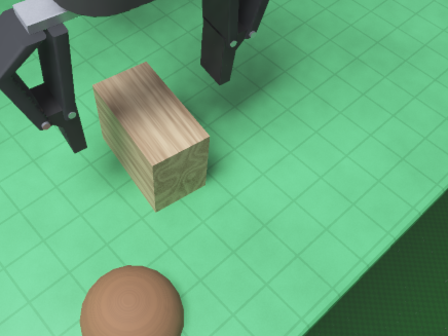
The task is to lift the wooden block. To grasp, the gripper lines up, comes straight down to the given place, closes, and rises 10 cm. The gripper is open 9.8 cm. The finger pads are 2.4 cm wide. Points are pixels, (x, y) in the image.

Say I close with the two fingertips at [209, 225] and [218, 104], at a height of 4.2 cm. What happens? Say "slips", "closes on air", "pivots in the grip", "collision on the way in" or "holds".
slips
